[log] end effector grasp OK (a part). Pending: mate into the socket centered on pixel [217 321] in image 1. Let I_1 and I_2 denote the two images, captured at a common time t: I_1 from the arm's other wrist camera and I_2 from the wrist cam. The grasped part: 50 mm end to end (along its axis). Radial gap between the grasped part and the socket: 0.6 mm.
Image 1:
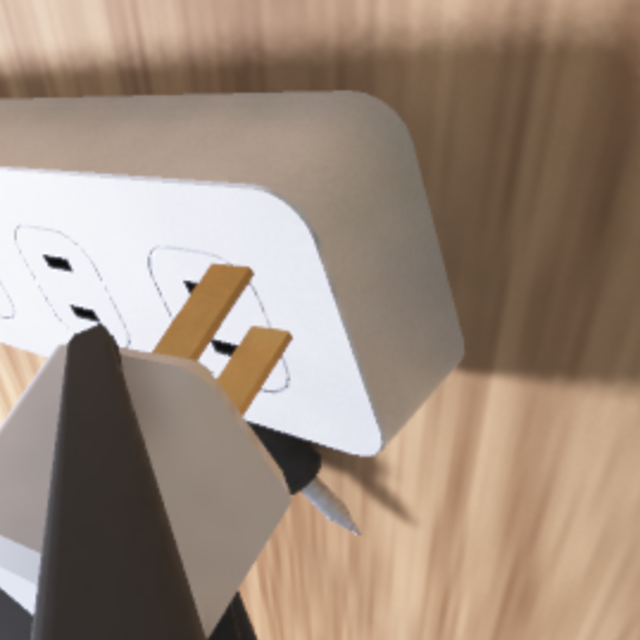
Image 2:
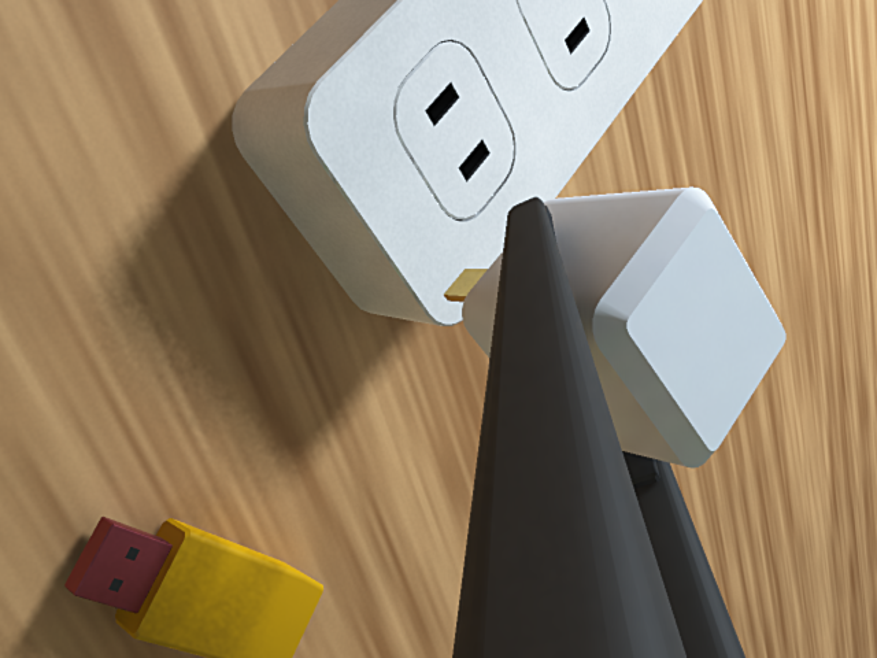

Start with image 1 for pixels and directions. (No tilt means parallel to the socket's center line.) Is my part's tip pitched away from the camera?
No.
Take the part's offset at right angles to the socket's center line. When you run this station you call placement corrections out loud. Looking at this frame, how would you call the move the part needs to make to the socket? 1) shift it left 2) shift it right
1
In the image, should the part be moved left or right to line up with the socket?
Left
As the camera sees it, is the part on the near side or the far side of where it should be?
the near side
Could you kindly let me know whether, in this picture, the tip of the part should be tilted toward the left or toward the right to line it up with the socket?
The tip should be tilted toward the right.
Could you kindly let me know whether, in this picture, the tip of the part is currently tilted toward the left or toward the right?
The tip is tilted toward the left.
